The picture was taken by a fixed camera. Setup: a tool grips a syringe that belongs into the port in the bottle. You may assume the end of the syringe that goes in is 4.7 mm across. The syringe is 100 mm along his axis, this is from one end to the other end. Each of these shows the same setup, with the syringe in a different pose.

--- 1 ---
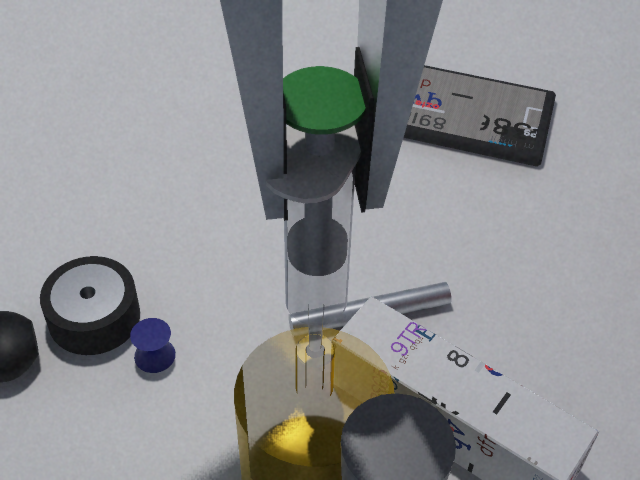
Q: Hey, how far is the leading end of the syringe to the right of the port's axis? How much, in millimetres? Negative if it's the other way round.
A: 0.0
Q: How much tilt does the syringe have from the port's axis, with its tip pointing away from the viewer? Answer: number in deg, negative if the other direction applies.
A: 0.0
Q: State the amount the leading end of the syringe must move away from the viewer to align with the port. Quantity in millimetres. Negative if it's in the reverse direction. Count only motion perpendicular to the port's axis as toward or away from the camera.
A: 0.0
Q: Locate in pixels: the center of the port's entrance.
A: x=315, y=349
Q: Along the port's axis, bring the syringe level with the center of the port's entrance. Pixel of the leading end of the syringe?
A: x=315, y=349

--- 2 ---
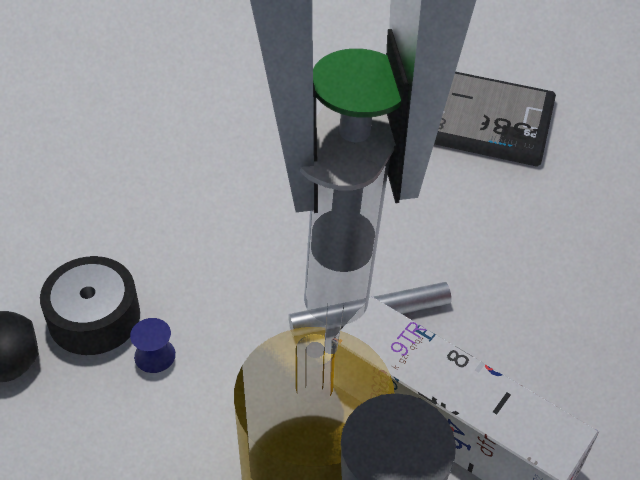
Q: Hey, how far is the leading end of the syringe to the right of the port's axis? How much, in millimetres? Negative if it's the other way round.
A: 4.6
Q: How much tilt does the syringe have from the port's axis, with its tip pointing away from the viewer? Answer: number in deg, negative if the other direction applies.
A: -1.3
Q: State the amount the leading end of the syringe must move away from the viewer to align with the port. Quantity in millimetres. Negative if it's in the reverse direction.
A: 6.9
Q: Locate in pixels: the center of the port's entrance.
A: x=315, y=349
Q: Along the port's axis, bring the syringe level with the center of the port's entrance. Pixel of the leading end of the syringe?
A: x=329, y=369

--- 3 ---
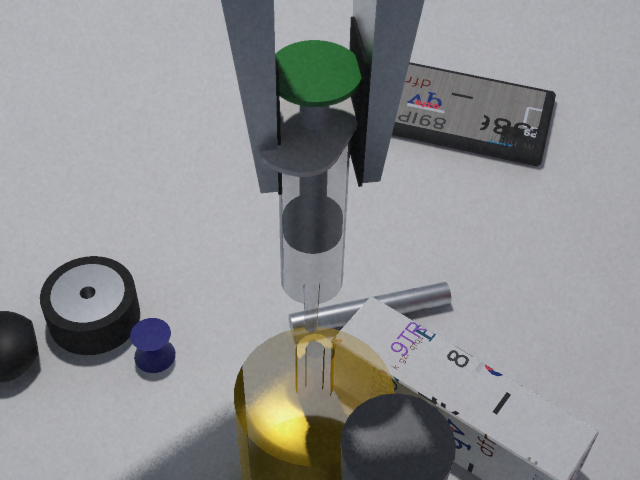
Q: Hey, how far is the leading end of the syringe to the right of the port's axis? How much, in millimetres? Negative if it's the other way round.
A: -1.4
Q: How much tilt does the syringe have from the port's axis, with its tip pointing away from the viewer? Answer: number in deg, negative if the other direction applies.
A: 0.0
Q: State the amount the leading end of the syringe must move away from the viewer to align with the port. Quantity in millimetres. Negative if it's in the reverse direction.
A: -4.0
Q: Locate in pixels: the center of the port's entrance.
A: x=315, y=349
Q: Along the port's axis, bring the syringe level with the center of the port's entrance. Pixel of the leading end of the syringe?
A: x=310, y=338

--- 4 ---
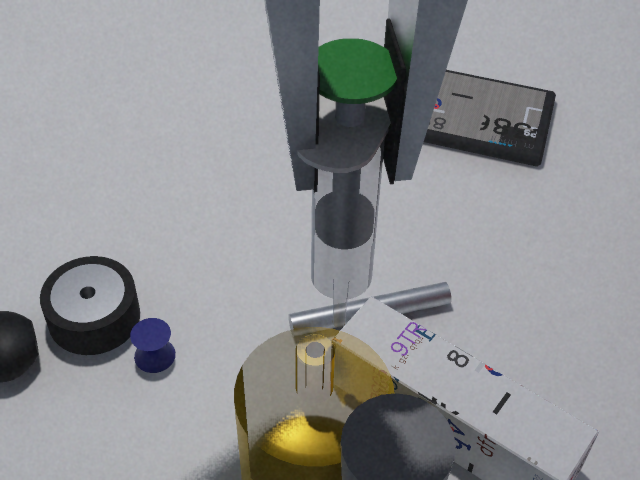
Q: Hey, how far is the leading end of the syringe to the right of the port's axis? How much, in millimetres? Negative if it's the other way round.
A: 6.9
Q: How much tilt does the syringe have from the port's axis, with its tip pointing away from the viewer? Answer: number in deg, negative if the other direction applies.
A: 0.0
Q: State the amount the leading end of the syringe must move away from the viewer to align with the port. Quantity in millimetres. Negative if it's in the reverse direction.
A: -7.4
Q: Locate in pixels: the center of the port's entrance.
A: x=315, y=349
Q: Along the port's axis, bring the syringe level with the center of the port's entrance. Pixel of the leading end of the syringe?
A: x=338, y=330
